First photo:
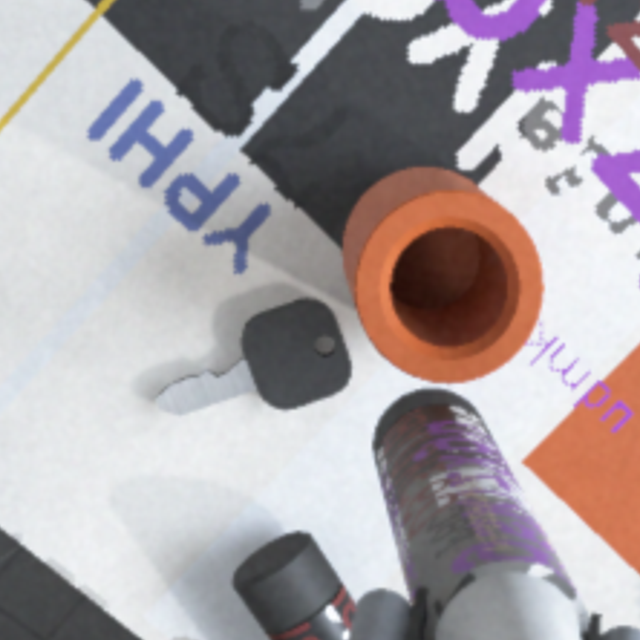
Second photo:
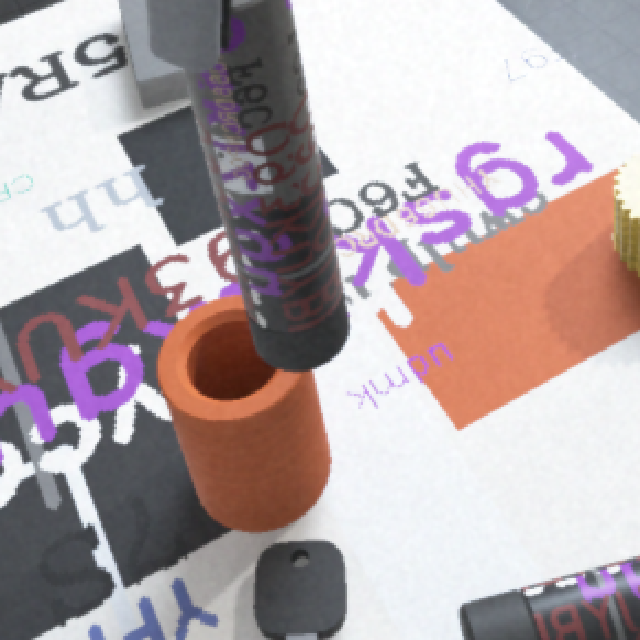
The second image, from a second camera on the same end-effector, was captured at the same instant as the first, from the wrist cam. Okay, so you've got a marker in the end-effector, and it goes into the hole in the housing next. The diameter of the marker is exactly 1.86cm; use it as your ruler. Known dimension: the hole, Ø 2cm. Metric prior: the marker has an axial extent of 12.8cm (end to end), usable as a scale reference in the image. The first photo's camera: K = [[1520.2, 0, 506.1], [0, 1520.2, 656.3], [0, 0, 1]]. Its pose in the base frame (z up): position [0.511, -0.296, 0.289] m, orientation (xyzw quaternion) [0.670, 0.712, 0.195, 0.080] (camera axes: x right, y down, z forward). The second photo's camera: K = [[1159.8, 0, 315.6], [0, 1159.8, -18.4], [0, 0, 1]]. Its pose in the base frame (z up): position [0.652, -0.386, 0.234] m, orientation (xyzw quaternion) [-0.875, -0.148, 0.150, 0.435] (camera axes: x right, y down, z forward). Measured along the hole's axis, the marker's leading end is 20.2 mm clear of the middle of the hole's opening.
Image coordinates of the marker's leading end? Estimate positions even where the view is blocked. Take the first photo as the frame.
[430, 443]
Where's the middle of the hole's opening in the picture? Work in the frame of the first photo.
[450, 289]
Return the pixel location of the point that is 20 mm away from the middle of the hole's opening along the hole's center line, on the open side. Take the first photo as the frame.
[464, 311]
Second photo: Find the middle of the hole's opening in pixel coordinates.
[231, 354]
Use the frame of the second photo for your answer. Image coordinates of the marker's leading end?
[302, 333]
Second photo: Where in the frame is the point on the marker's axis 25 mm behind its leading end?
[282, 244]
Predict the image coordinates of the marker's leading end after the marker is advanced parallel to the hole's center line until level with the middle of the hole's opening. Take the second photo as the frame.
[316, 397]
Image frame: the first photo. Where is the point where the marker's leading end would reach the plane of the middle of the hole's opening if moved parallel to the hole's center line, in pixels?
[418, 413]
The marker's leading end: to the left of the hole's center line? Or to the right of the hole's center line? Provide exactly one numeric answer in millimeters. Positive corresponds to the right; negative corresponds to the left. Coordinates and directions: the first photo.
-5.8
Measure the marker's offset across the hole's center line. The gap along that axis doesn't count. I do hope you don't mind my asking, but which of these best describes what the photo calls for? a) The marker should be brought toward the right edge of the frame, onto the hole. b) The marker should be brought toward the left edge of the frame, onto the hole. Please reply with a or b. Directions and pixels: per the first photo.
a
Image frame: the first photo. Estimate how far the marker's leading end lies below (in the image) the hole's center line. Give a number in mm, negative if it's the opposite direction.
20.8
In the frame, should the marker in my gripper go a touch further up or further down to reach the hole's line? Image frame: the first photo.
up
